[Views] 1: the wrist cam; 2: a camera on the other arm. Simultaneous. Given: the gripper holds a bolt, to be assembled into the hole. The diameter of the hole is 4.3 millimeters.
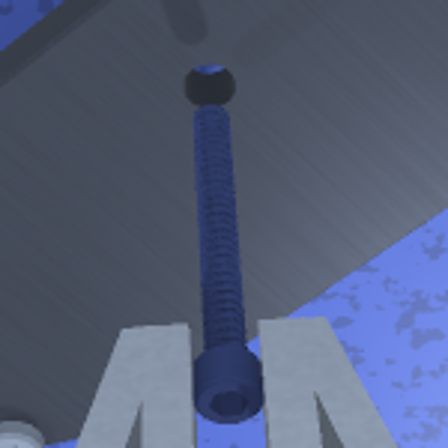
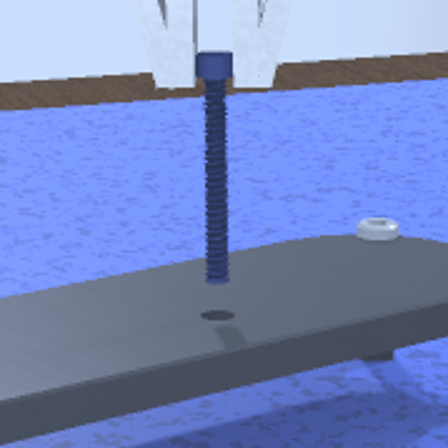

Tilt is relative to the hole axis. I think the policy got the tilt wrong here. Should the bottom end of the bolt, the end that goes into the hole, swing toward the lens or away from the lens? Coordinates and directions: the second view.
away
